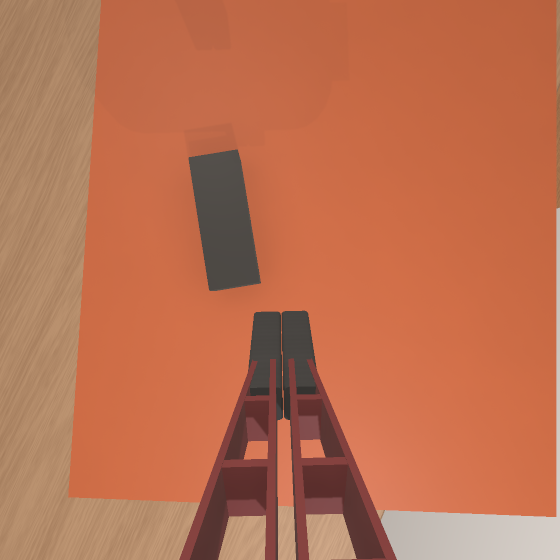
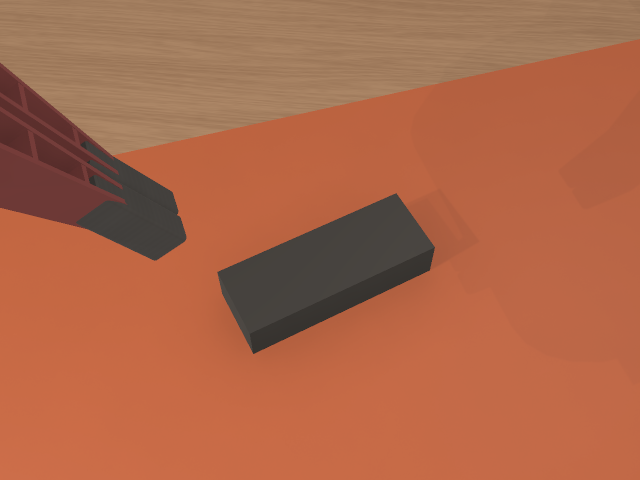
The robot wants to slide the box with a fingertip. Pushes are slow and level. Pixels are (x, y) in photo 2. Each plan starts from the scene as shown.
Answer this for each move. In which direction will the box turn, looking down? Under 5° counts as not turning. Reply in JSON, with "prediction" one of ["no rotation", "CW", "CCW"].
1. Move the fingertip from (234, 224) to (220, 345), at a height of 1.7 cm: {"prediction": "CCW"}
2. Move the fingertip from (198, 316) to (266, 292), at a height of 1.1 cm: {"prediction": "no rotation"}
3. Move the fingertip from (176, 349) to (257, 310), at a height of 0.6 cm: {"prediction": "no rotation"}
